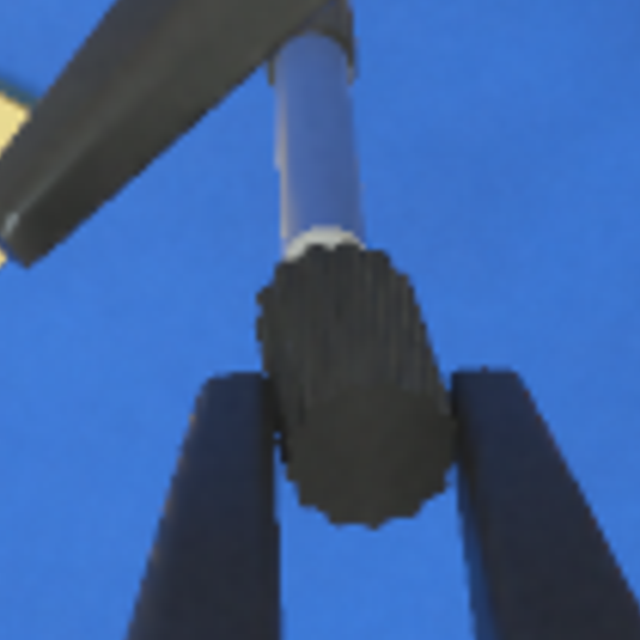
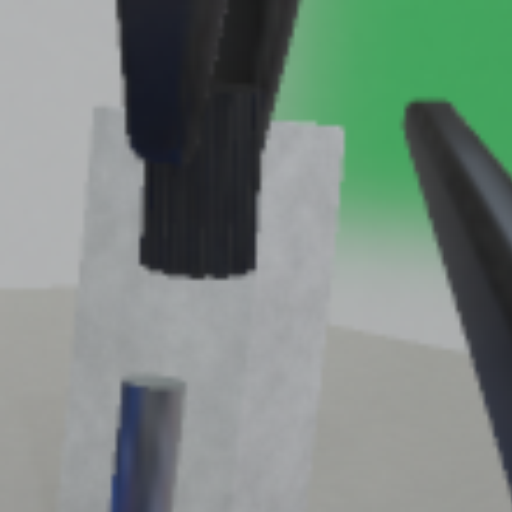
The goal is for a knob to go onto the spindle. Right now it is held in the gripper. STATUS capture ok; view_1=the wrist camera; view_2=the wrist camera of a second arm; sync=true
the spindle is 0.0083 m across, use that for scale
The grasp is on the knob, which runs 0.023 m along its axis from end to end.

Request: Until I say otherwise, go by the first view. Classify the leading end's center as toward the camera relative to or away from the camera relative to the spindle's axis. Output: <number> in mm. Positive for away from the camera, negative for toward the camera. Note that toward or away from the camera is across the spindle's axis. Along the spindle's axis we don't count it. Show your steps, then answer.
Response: The first view: leading end at (335, 310), spindle at (326, 265)
The second view: leading end at (197, 266), spindle at (154, 381)
Let g be the gap along the axis, d the offset away from the first view's camera, and s the offset to the right in the first view
s ≈ 0.5 mm
In the first view it looks 4.1 mm out along the axis: 0.51 g + 0.86 d = 4.1
In the second view it looks 15.0 mm out along the axis: 0.98 g + 0.07 d - 0.19 s = 15.0
Solving: g = 15.7 mm, d = -4.6 mm
Answer: -4.6
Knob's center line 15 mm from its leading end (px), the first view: (358, 403)
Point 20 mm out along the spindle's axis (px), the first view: (334, 379)
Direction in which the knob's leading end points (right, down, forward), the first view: [-0.10, -0.47, 0.88]
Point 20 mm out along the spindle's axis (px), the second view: (168, 228)
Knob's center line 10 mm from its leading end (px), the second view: (201, 188)
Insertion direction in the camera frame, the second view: [-0.09, 1.00, -0.05]
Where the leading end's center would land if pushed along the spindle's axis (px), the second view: (185, 387)
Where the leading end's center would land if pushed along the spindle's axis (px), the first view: (328, 224)
